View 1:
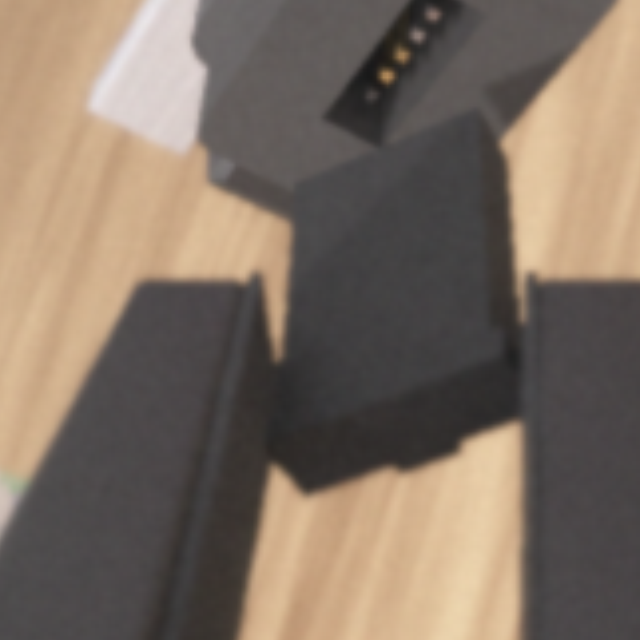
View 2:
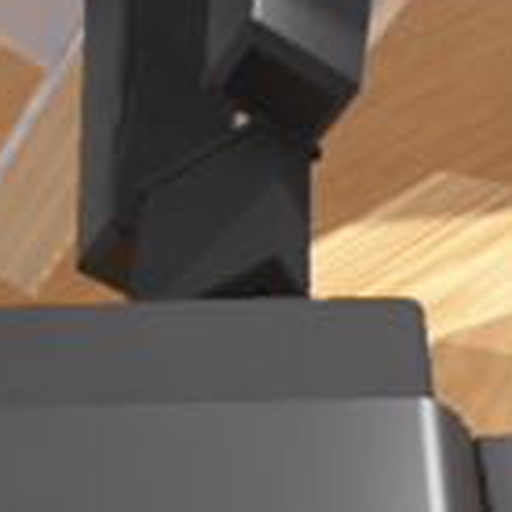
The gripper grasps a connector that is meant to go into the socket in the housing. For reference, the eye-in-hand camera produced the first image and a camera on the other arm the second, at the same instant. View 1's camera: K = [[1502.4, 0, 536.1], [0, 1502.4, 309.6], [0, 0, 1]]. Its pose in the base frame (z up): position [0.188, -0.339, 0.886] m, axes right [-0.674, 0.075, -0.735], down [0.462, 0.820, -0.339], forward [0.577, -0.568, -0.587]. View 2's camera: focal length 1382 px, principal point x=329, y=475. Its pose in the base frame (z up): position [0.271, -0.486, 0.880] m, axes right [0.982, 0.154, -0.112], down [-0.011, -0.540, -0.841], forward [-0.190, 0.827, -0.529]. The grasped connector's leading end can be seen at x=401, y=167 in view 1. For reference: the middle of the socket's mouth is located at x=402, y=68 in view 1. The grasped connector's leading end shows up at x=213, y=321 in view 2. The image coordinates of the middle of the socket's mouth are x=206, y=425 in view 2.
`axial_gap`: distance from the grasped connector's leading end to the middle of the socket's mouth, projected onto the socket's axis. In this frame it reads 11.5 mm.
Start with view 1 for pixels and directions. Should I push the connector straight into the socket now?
No. Roll the connector 30 degrees counterclockwise, as seen from its tail end. Then slide it straight in.
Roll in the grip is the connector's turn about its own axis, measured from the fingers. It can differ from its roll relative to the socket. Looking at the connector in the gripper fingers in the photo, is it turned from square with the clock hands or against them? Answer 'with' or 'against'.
against
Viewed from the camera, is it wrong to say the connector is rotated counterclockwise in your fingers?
No
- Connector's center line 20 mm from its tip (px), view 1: x=400, y=395
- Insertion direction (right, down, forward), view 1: [-0.06, -0.68, 0.73]
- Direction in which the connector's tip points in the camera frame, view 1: [-0.06, -0.69, 0.73]
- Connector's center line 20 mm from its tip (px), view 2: x=227, y=179
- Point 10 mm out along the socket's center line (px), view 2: x=214, y=334
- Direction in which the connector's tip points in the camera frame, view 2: [0.01, 0.65, -0.76]
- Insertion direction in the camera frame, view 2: [0.01, 0.65, -0.76]
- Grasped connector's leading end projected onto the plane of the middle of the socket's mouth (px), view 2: x=204, y=424
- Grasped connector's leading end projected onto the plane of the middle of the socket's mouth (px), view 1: x=401, y=66
